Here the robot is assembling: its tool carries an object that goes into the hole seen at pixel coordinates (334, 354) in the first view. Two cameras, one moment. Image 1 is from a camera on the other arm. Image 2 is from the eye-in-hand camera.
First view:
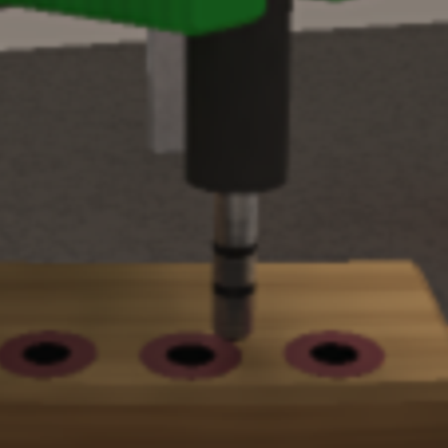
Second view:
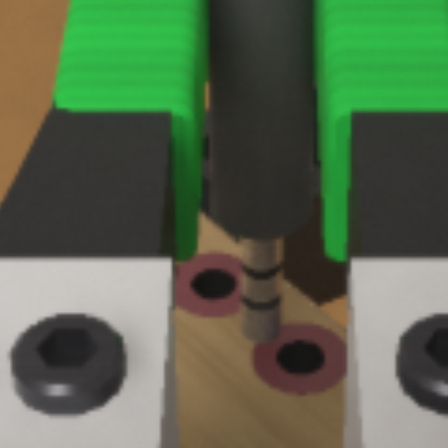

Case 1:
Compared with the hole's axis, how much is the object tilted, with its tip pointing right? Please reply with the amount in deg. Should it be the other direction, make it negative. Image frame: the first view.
0
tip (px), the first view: (232, 334)
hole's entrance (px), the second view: (213, 284)
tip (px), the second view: (261, 333)
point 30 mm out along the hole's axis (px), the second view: (208, 4)
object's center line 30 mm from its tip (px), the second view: (261, 44)
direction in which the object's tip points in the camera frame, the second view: [0.00, 0.85, 0.52]
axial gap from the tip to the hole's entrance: 1.2 mm
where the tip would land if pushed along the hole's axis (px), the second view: (261, 343)
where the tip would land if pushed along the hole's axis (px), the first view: (232, 347)

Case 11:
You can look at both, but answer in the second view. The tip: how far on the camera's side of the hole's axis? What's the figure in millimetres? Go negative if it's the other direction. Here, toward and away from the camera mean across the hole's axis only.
+7.4

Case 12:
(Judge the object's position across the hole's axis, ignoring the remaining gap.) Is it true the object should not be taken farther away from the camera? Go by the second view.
No

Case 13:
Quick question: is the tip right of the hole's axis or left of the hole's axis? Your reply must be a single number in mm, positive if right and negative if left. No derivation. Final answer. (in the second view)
+4.1
